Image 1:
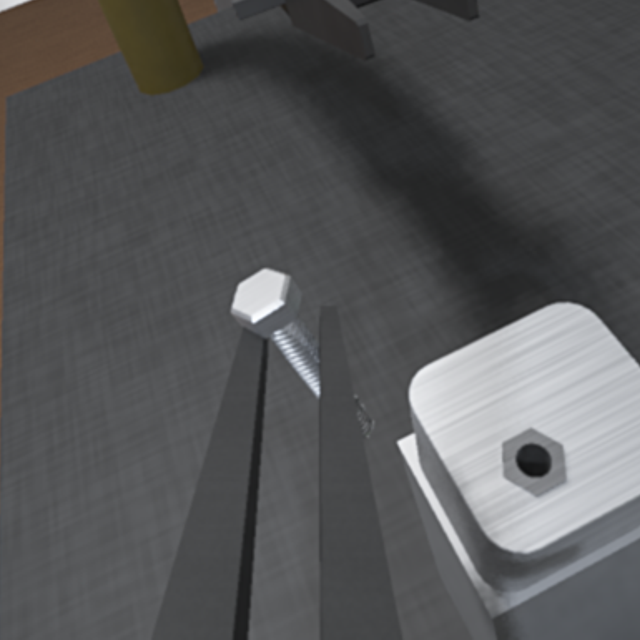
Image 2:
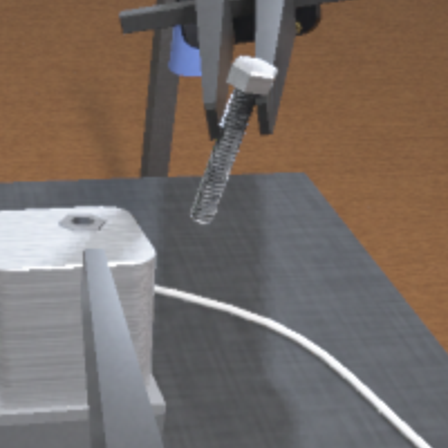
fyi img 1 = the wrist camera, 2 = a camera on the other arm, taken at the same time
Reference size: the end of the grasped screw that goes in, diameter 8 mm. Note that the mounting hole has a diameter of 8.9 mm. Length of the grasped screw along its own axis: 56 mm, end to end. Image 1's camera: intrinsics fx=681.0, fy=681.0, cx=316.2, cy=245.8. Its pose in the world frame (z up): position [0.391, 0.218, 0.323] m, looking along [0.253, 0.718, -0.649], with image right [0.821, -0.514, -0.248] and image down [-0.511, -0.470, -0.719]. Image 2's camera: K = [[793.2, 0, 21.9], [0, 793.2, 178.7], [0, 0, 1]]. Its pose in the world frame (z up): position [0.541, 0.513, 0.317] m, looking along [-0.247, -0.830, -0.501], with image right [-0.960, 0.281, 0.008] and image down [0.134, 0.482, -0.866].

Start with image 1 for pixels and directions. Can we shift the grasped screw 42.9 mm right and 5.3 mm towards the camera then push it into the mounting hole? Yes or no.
No. Swing the grasped screw's back end 15 deg right and 9 deg towards the camera, pivoting on its tip. Then make that move, and slide it straight in.
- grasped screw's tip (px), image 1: [359, 427]
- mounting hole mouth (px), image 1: [533, 460]
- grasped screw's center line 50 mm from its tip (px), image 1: [271, 309]
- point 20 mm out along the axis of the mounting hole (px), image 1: [541, 430]
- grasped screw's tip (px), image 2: [200, 217]
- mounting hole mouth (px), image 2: [82, 221]
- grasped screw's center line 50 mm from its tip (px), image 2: [249, 82]
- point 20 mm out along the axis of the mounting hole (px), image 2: [83, 168]
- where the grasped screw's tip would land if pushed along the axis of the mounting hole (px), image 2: [199, 241]
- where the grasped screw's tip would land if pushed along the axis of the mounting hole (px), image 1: [363, 439]
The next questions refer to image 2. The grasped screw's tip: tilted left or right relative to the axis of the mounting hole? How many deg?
left, 13 deg
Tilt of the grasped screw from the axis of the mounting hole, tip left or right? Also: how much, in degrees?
left, 13 deg
